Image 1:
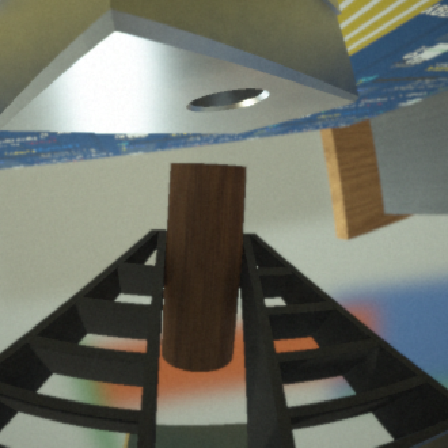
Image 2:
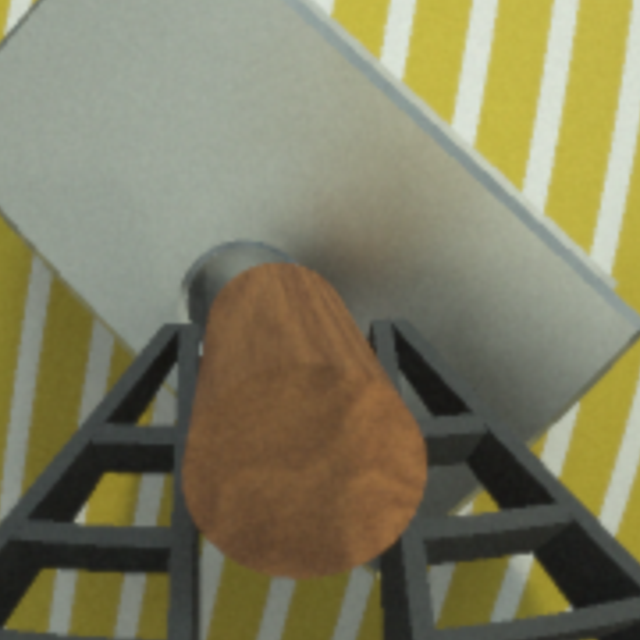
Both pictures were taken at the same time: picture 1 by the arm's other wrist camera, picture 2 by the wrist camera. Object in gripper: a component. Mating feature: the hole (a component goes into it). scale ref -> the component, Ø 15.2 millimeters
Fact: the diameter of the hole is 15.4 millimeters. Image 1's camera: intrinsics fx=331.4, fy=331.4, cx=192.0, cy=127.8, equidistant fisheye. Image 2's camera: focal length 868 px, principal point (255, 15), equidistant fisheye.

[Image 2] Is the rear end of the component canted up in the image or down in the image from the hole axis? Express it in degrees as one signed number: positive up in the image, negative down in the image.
1
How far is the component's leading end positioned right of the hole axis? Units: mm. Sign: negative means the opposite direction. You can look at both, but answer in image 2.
5.9
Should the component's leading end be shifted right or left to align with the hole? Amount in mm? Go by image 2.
Left, 5.9 mm
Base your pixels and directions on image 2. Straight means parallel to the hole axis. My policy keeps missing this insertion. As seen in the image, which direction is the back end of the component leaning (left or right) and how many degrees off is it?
Right, 11 degrees
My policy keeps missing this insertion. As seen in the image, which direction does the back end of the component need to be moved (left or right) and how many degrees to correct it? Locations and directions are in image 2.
Left, 11 degrees
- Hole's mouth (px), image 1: (227, 101)
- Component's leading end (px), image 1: (208, 165)
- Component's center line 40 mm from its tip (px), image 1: (197, 350)
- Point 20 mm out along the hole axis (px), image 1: (243, 198)
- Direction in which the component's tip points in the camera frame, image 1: [0.05, -0.99, 0.16]
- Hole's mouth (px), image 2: (246, 309)
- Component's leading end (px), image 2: (277, 330)
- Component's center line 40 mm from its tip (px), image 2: (304, 470)
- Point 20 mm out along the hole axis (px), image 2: (207, 350)
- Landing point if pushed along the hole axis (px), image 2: (293, 306)
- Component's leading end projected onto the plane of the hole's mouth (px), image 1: (199, 105)
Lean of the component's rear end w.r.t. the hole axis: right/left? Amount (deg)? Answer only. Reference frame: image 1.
Left, 11 degrees
